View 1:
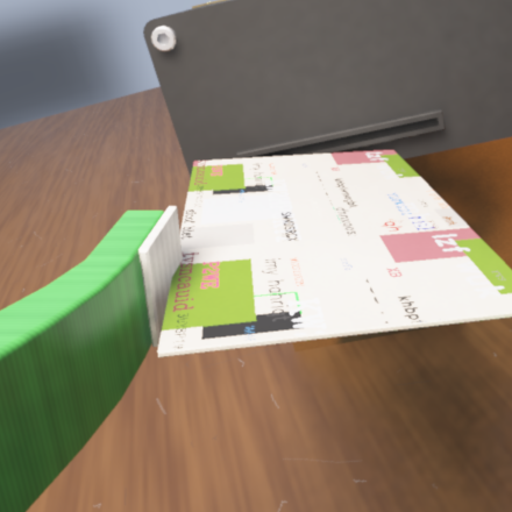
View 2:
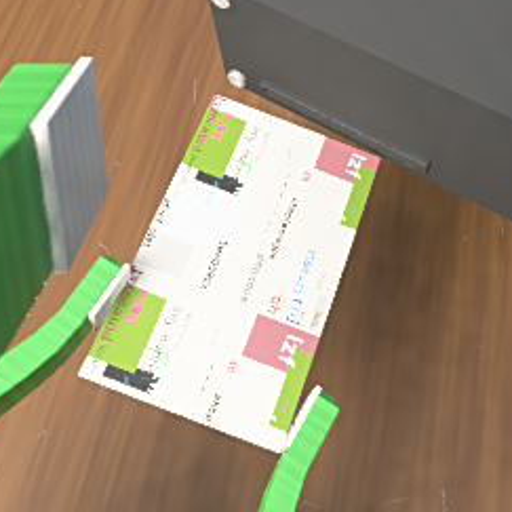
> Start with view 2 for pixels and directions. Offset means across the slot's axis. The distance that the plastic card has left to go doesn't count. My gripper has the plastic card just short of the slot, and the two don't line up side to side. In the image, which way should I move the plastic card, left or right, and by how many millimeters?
Right, 11 mm
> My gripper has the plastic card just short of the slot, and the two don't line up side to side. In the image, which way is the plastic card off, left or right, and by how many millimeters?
Left, 11 mm
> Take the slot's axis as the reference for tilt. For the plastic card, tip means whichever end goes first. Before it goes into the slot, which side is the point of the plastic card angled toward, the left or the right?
It's angled toward the left.
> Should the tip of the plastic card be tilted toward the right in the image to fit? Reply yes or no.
yes
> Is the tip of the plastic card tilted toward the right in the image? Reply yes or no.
no
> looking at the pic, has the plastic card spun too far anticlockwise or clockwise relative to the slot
clockwise
